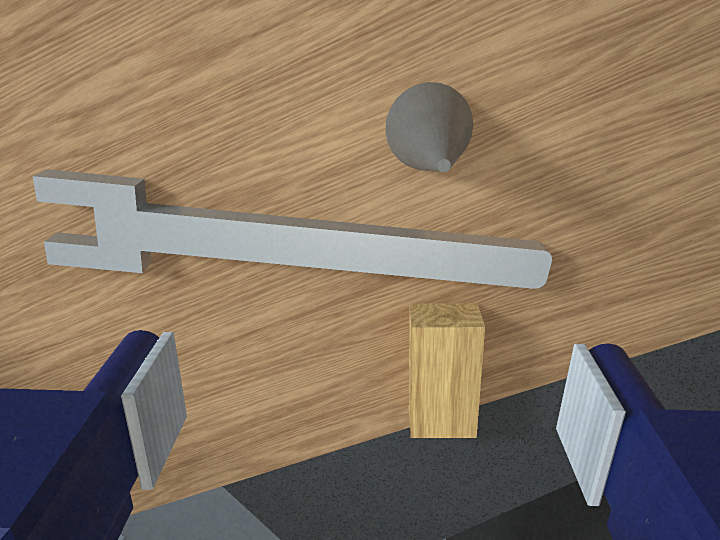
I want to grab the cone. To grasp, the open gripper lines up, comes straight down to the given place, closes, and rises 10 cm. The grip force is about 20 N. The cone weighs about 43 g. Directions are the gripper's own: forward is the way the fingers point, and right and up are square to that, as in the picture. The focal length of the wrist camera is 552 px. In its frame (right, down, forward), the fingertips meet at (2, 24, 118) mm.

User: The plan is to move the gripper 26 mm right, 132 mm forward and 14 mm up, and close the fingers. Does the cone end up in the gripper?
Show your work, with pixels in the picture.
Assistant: Open fingertips: (342, 158) and (539, 162)
Their height above the table: 67 mm
Way in: clear.
The fingers overlap it by 9 mm from their tips.
Width at the pads: 9 mm
Once gripped, the pads press on it about 15° from head-on.
Weight: about 43 g
Center of mass: (432, 136), 0 mm horizontally from the middle of where it's gripped
The pads can hold that.
Answer: Yes.

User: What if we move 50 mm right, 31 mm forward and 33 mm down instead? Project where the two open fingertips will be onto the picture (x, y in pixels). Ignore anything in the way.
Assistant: (401, 407) and (688, 416)

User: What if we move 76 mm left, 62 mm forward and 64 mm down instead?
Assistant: (54, 408) and (274, 415)

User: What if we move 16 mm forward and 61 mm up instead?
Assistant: (167, 69) and (594, 76)
